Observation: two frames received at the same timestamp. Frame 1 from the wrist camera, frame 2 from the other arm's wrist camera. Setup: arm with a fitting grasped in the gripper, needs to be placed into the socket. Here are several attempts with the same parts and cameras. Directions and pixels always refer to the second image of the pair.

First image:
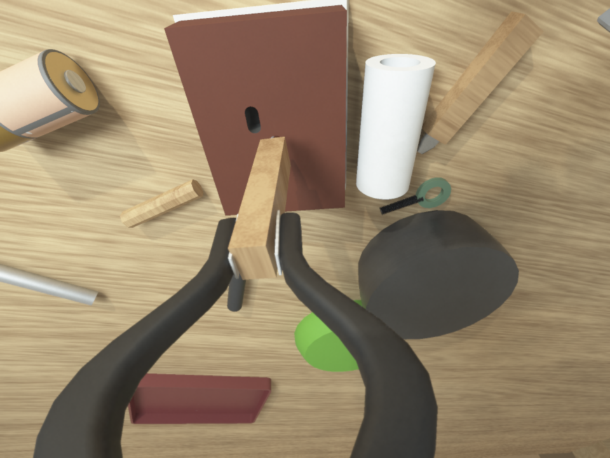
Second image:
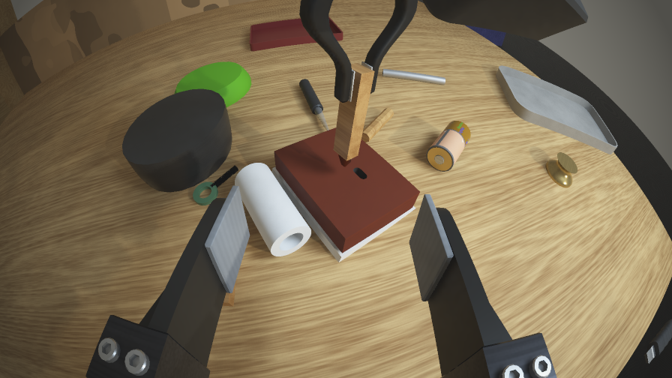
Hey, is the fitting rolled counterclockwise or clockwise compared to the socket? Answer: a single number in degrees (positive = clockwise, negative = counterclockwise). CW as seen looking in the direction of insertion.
-4
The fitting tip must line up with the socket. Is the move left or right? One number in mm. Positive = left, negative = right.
-13
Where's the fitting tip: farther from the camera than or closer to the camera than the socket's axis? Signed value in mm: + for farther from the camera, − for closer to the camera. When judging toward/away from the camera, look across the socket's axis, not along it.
-3
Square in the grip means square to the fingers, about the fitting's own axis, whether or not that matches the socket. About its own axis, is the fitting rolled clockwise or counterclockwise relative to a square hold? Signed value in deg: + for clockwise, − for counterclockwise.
-4
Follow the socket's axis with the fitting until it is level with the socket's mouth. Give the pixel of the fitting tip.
(342, 173)
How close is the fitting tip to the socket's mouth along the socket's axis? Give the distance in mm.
8 mm

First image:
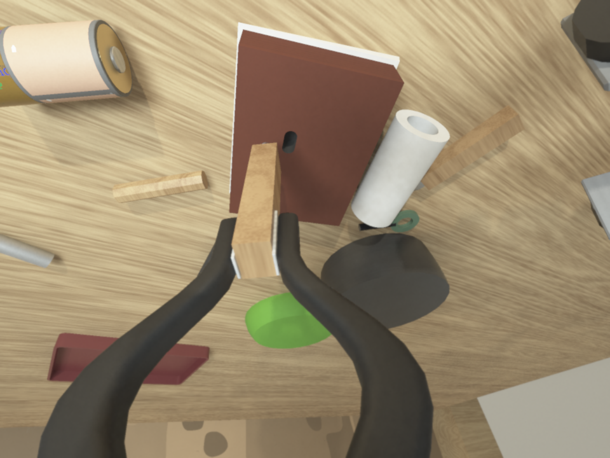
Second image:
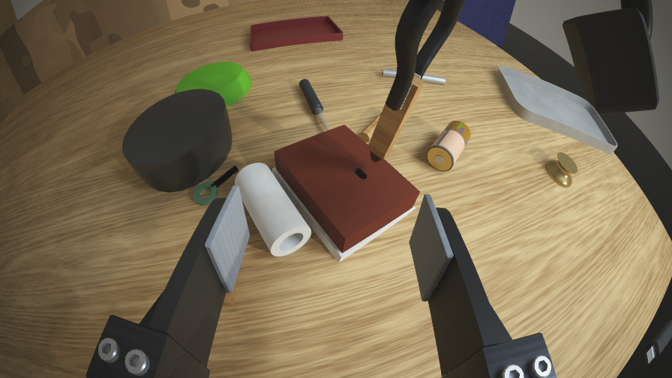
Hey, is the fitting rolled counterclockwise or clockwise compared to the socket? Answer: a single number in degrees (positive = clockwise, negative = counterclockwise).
-17
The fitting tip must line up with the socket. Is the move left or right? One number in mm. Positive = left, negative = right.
7
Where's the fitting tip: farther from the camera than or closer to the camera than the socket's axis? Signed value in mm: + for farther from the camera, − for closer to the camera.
7
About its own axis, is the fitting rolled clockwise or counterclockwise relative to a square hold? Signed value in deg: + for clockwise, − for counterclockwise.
0
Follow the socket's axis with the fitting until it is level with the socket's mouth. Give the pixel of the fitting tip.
(371, 169)
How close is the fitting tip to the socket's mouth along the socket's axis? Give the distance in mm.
9 mm

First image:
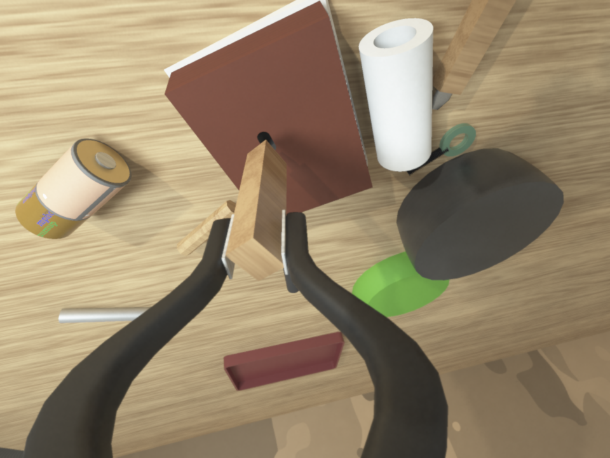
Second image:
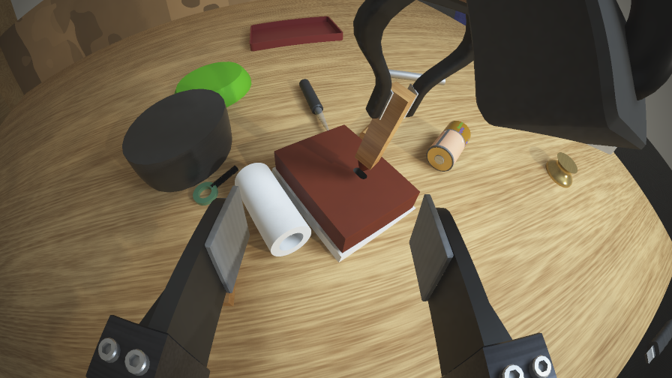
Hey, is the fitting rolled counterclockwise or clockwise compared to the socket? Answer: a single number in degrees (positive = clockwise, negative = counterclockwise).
-15
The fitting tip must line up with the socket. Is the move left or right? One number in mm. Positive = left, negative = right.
0
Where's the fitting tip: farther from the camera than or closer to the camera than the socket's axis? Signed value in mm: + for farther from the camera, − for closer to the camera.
-2
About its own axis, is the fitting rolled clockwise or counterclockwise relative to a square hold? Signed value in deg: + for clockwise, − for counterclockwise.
-32
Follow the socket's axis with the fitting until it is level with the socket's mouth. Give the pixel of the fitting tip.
(360, 175)
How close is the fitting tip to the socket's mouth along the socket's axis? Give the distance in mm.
6 mm

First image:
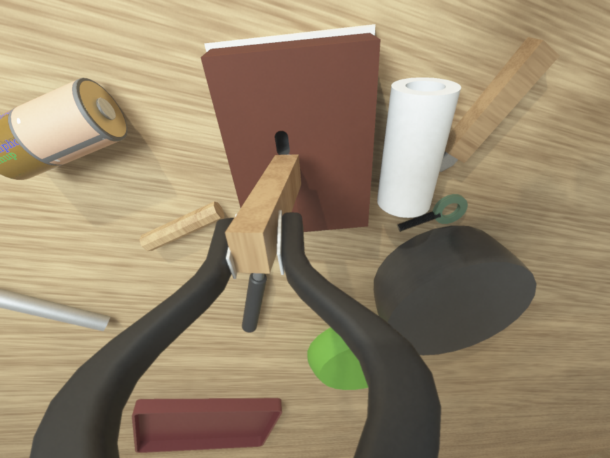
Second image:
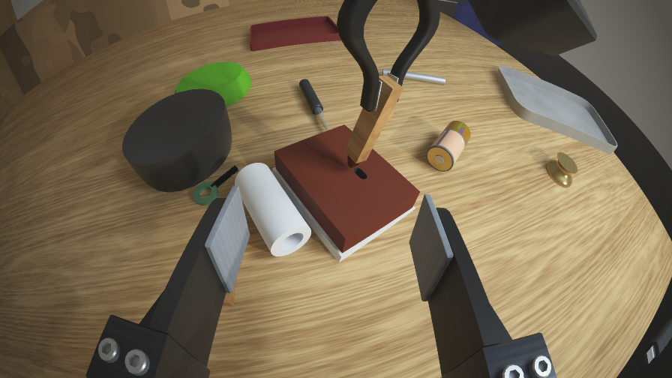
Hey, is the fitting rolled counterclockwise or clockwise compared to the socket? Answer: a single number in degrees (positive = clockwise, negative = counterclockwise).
0
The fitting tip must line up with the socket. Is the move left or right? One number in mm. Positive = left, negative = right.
-8
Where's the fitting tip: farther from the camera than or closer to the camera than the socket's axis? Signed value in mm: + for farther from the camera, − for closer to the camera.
2
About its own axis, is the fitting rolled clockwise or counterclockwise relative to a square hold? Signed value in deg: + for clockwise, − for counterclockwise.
1
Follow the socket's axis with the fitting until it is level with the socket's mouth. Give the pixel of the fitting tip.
(349, 168)
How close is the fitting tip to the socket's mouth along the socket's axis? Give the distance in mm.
3 mm

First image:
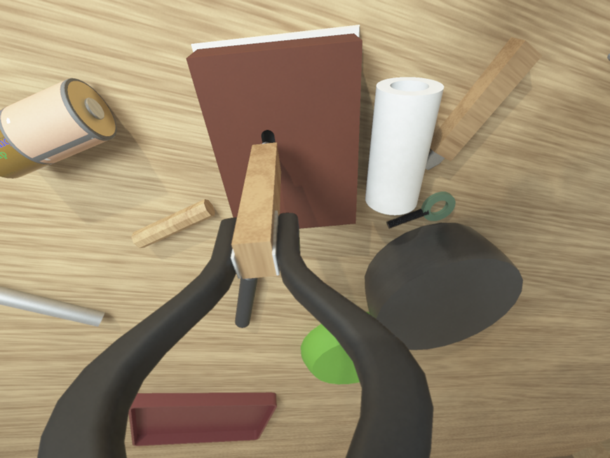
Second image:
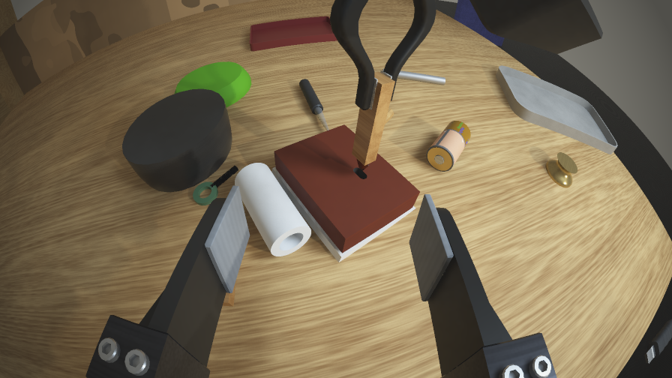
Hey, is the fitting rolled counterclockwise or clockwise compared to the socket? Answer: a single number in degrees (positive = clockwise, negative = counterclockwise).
0
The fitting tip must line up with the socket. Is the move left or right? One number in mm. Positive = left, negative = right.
0
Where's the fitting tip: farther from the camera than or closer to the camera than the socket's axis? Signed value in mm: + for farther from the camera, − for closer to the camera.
0
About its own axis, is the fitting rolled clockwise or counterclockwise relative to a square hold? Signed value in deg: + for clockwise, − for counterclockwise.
0
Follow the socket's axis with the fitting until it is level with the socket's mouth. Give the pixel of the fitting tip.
(360, 173)
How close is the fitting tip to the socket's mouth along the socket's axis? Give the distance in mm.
5 mm
